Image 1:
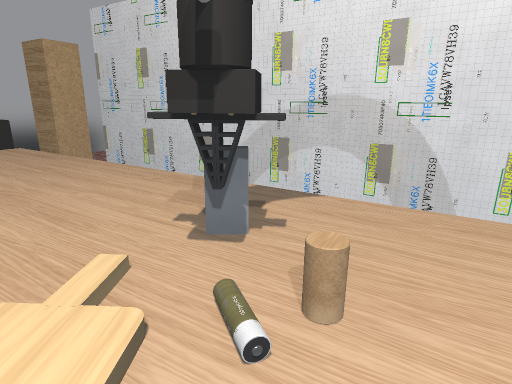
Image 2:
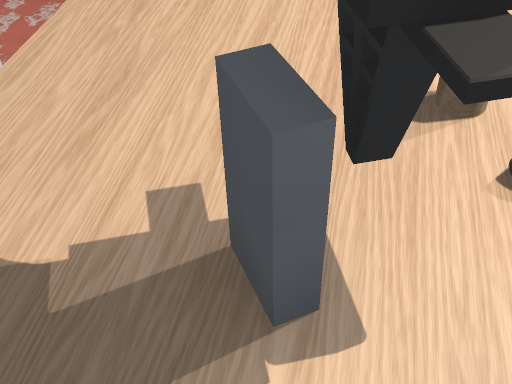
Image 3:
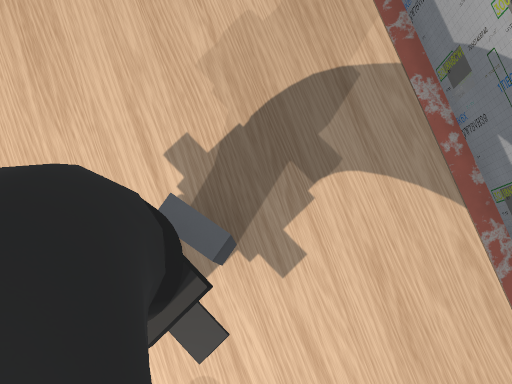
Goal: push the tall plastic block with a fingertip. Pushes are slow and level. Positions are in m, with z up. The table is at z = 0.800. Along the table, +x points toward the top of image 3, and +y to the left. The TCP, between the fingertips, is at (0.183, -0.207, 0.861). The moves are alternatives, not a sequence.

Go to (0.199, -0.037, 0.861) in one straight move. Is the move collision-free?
Yes

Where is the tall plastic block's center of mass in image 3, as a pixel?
(199, 233)

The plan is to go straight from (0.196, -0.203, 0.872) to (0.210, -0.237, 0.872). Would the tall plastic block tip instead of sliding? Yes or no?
Yes

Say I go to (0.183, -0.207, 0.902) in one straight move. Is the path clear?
Yes.
